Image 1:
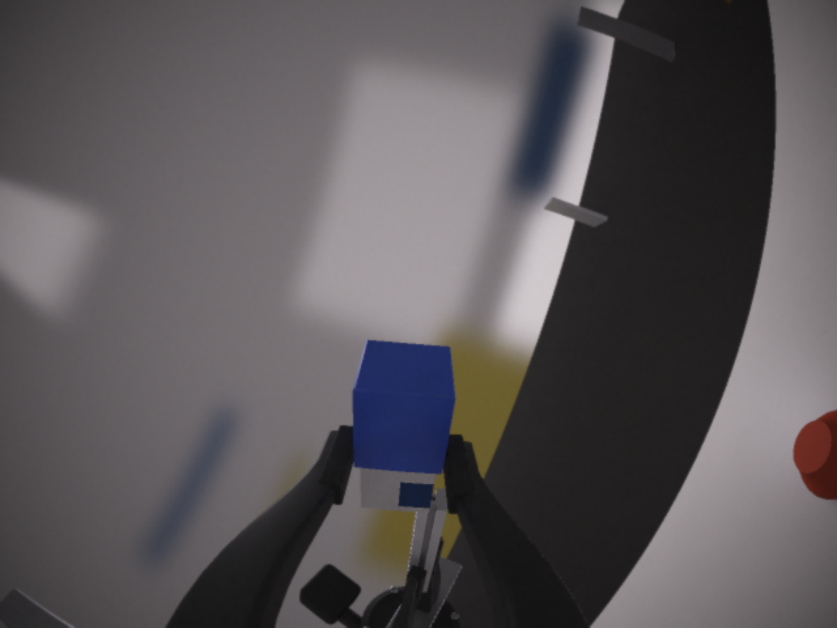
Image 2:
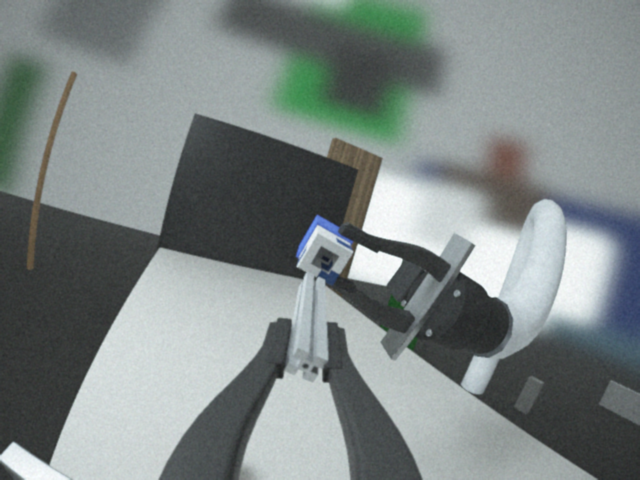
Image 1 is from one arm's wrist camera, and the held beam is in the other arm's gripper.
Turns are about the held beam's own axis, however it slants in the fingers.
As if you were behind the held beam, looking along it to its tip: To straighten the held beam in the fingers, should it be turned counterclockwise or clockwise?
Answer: counterclockwise
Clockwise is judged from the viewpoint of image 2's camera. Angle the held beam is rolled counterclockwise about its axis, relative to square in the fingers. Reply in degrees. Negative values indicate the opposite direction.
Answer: -22
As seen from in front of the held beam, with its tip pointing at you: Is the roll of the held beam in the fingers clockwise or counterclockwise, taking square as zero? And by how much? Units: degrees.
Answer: 22 degrees counterclockwise
